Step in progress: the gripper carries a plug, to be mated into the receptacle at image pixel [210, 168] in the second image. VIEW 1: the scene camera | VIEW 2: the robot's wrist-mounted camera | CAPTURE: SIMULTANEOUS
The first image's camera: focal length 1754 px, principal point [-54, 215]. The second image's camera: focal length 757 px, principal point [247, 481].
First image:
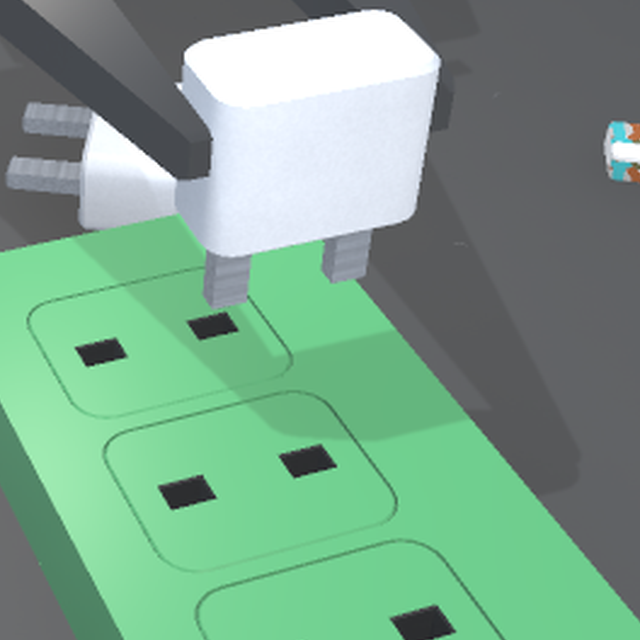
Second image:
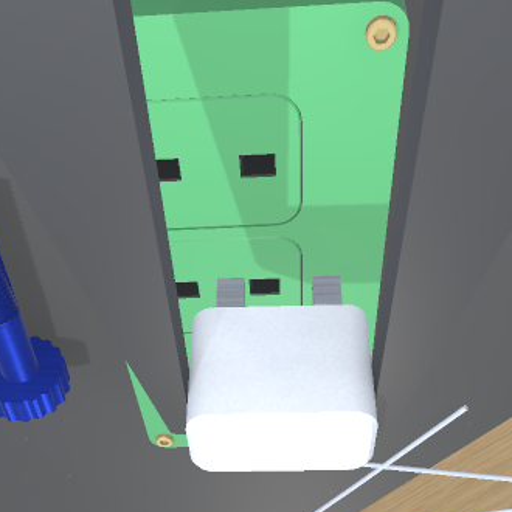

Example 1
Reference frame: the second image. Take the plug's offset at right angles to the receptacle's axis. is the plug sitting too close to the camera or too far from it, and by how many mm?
too far from the camera, 15.2 mm

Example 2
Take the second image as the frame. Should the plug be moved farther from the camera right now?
No

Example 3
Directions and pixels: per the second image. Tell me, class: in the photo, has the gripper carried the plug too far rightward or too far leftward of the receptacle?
It has carried it too far rightward.

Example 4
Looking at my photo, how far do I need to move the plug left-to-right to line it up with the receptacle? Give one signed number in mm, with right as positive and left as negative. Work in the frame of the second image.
-16.3 mm
